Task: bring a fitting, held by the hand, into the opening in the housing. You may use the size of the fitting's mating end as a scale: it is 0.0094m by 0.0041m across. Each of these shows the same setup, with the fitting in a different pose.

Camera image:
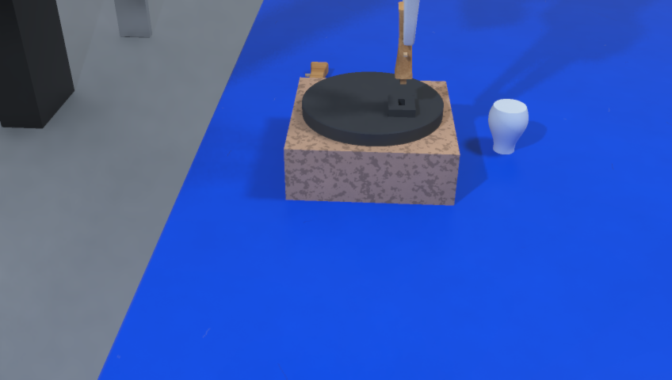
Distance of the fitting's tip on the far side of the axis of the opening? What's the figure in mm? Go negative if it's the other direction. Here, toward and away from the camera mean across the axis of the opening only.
0
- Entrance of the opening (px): (401, 102)

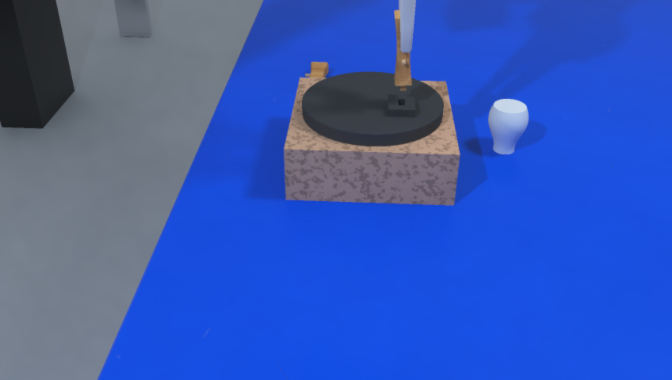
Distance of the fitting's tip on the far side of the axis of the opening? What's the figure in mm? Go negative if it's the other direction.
4
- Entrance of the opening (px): (401, 102)

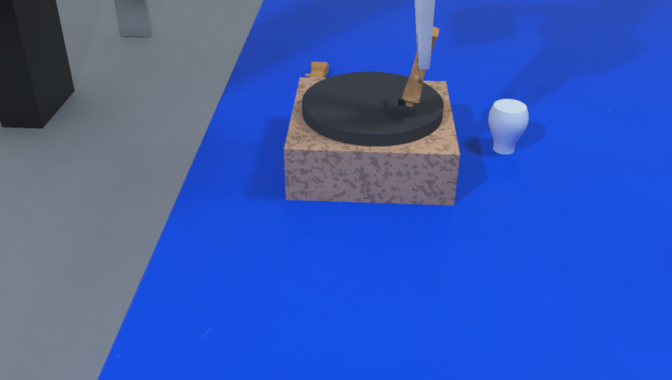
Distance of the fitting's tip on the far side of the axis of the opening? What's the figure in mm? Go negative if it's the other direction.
-13
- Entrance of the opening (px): (401, 102)

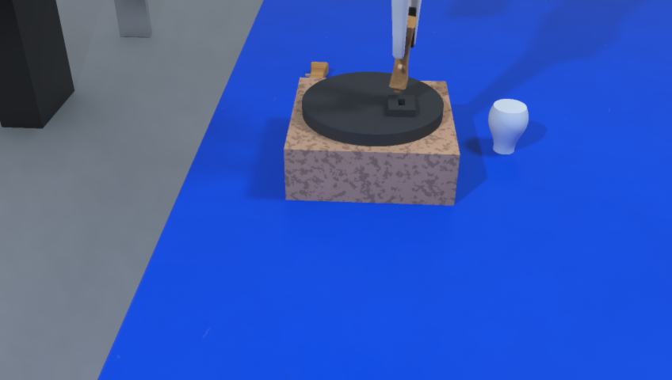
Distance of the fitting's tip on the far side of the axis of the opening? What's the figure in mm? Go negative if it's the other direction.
12
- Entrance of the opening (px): (401, 102)

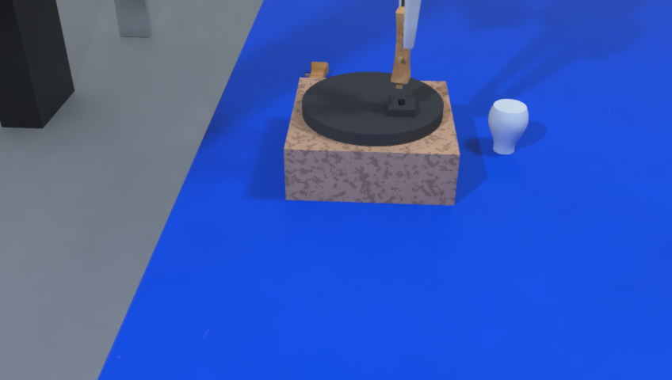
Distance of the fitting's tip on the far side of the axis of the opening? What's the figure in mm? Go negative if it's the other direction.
-1
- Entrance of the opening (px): (401, 102)

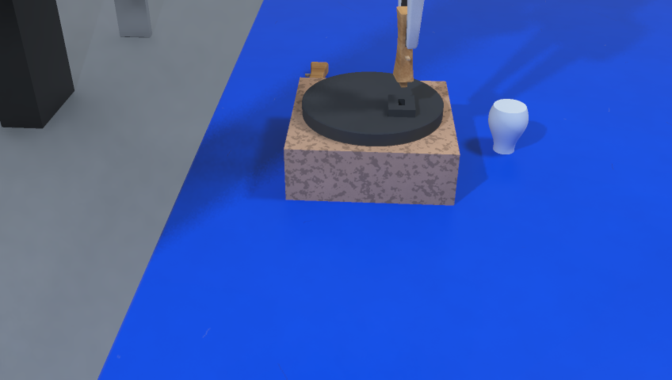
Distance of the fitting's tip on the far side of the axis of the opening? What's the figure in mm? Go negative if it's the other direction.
5
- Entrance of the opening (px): (401, 102)

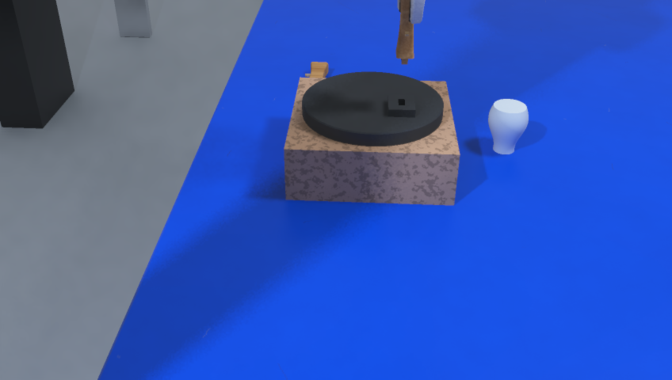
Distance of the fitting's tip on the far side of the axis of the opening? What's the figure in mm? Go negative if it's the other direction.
0
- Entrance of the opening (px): (401, 102)

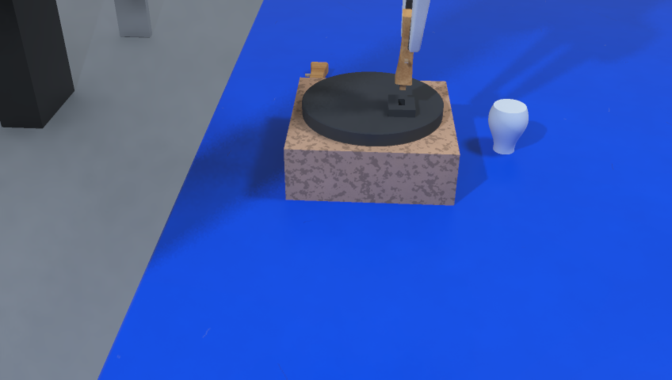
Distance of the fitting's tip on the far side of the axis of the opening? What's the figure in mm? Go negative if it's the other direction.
4
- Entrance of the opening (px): (401, 102)
